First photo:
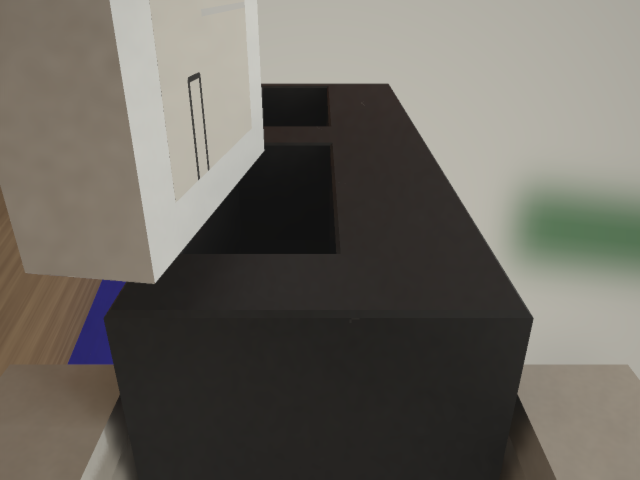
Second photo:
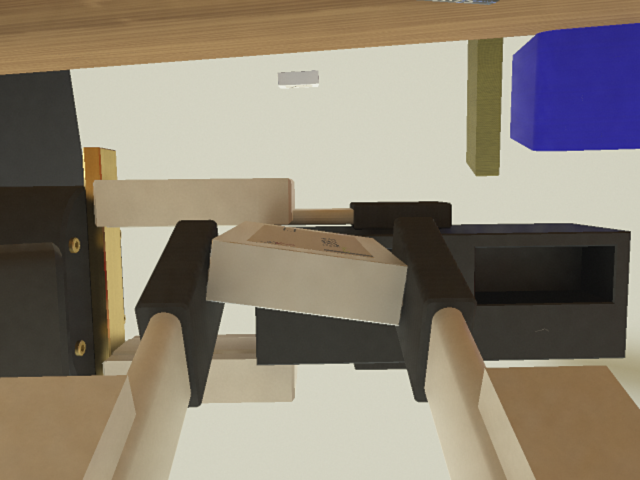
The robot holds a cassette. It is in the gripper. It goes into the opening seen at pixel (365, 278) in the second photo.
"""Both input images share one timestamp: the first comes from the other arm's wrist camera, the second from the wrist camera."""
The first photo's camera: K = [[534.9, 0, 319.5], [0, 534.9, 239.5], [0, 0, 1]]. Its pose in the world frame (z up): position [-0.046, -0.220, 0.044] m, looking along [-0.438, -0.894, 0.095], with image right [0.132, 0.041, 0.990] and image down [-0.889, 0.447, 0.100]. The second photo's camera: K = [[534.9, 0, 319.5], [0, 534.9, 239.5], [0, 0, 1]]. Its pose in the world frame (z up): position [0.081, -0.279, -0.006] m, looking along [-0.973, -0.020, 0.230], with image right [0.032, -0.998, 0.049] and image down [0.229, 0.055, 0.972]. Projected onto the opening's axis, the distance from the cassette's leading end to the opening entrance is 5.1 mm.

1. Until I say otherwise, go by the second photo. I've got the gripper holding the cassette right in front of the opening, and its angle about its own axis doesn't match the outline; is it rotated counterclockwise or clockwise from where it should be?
It's rotated 9° clockwise from where it should be.
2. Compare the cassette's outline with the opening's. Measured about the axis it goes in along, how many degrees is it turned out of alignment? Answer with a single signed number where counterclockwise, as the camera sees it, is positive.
-9 degrees
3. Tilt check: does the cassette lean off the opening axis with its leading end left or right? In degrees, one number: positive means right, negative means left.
0
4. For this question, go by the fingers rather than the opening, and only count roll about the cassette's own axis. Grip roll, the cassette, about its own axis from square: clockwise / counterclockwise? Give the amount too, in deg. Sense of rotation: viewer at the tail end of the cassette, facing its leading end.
clockwise, 9 deg
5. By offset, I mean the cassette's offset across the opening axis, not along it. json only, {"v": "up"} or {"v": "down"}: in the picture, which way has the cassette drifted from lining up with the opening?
{"v": "up"}
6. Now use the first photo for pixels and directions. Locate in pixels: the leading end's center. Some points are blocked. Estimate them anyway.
(175, 197)
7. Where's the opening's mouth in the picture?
(273, 184)
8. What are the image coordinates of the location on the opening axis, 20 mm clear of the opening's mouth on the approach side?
(267, 42)
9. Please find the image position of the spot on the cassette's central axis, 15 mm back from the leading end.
(157, 62)
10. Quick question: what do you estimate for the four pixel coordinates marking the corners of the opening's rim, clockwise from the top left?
(235, 143), (330, 143), (336, 252), (181, 252)
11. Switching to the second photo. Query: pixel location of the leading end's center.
(306, 249)
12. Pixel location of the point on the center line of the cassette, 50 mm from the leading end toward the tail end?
(306, 278)
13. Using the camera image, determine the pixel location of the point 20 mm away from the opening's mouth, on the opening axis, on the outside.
(373, 291)
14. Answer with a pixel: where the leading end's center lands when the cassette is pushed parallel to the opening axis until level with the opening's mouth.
(306, 247)
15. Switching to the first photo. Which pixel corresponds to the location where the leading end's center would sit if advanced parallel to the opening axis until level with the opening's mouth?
(180, 236)
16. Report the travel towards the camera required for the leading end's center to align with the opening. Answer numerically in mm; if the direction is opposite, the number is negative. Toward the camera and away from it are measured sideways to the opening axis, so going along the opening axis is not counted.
-16
